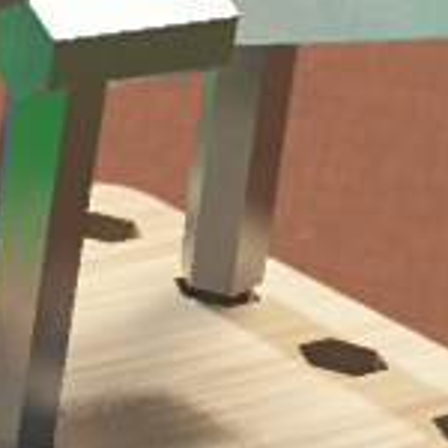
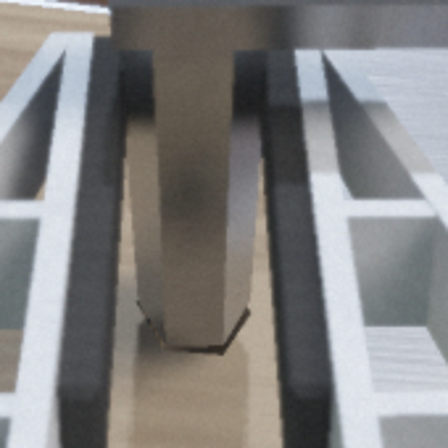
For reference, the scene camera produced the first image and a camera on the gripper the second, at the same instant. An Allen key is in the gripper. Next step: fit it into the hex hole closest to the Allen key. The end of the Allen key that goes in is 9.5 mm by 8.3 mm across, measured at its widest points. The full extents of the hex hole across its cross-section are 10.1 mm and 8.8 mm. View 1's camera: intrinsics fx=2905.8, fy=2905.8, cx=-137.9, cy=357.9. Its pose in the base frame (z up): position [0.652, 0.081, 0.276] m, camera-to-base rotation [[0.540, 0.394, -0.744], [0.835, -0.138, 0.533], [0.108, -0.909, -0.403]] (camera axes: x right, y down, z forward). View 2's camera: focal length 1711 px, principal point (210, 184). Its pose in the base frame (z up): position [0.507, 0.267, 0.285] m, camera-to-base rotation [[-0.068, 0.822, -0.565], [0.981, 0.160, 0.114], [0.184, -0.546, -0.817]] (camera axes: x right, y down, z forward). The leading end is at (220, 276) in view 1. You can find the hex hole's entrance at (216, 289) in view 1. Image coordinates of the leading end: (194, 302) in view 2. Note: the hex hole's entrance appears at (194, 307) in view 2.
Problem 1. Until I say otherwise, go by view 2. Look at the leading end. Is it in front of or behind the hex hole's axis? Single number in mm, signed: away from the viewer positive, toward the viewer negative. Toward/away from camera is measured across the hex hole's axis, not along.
-0.6
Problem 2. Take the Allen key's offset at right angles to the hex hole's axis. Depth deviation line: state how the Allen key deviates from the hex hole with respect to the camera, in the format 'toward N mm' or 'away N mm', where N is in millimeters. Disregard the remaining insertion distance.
toward 0.6 mm
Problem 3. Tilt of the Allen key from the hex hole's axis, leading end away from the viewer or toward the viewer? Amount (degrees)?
Away, 10°
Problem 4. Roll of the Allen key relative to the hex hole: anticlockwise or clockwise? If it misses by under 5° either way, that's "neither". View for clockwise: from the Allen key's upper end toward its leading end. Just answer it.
neither
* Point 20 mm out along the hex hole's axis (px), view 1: (246, 117)
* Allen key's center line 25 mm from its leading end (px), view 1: (247, 78)
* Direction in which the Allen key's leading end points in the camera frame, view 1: [-0.04, 0.81, 0.58]
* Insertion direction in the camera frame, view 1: [-0.11, 0.91, 0.40]
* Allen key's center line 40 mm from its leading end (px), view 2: (193, 62)
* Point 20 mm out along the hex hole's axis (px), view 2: (240, 180)
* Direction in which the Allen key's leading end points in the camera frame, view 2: [-0.01, 0.45, 0.89]
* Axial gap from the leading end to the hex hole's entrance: 1.8 mm
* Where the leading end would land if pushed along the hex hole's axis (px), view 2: (190, 313)
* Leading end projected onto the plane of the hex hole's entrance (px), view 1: (218, 291)
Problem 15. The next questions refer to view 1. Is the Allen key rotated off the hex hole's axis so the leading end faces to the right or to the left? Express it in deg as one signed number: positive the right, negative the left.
+2
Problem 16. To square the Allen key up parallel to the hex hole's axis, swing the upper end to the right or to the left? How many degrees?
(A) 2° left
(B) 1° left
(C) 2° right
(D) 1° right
C
